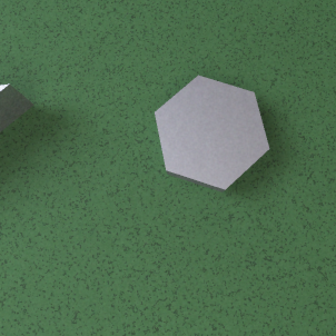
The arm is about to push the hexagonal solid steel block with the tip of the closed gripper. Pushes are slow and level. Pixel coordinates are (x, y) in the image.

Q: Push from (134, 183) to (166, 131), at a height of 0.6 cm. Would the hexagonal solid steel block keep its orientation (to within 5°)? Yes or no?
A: No

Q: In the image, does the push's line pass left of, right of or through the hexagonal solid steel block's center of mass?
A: Left of it
